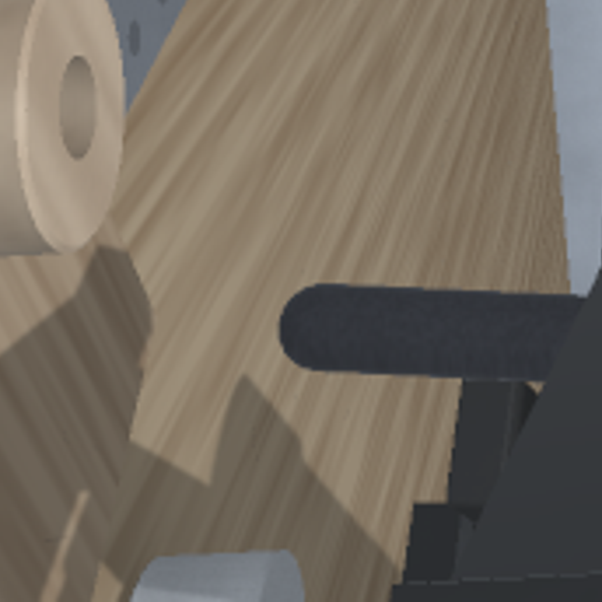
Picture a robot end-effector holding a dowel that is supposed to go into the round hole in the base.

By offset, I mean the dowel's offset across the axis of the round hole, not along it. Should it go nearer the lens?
Yes

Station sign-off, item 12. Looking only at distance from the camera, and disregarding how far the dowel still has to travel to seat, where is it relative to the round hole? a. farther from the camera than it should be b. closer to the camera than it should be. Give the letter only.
a

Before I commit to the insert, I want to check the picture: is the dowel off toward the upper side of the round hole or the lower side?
It's off toward the lower side in the picture.

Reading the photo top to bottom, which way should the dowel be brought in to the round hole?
Toward the top

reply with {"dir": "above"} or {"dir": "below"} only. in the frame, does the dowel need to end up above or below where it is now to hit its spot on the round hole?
{"dir": "above"}

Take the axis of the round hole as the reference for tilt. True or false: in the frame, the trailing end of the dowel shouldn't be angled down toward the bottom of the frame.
True

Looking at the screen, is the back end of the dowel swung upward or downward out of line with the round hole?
downward
